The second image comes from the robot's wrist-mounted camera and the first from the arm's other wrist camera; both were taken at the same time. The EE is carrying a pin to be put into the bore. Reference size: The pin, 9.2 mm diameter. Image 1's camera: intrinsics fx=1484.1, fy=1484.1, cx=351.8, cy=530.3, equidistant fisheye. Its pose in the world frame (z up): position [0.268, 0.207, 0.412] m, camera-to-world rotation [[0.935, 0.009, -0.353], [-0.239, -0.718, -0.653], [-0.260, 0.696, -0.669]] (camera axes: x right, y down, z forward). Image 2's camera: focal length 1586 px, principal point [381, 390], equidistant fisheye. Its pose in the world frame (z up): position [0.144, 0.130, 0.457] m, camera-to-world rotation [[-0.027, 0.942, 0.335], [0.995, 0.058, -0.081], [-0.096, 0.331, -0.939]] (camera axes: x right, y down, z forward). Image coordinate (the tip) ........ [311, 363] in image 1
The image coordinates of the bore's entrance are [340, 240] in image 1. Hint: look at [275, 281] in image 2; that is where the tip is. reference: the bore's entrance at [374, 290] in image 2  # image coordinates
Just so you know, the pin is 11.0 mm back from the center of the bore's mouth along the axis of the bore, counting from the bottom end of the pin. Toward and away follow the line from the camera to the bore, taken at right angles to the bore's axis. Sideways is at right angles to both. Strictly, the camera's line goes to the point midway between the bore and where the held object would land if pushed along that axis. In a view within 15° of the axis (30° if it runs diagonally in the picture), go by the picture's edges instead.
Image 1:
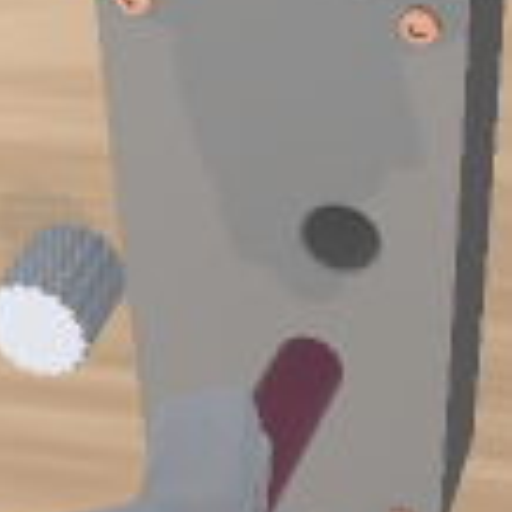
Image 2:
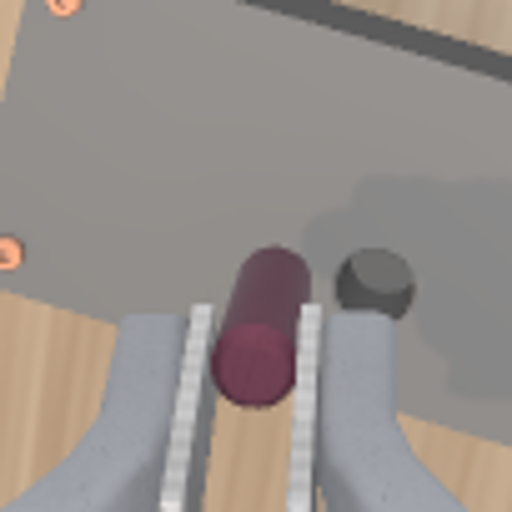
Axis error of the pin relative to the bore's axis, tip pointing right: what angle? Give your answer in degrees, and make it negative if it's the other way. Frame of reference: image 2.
-5
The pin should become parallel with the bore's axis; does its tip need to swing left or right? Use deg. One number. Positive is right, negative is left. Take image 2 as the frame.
5
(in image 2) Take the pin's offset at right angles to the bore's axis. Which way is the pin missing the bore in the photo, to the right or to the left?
It's missing it to the left.
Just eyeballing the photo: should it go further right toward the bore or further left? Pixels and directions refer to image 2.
It should go further right.
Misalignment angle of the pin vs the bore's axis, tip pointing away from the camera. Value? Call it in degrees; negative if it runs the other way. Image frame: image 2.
3
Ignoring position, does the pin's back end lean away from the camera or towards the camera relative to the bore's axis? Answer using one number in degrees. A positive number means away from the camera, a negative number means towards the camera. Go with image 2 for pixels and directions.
-3
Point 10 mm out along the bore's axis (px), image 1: [318, 285]
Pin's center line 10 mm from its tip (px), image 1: [286, 407]
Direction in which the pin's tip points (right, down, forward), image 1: [0.29, -0.62, 0.73]
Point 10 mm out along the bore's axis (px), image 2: [365, 312]
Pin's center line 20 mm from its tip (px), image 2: [263, 329]
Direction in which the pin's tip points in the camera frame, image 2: [0.00, -0.33, 0.94]
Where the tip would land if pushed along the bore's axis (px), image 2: [288, 258]
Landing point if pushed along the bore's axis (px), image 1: [334, 312]
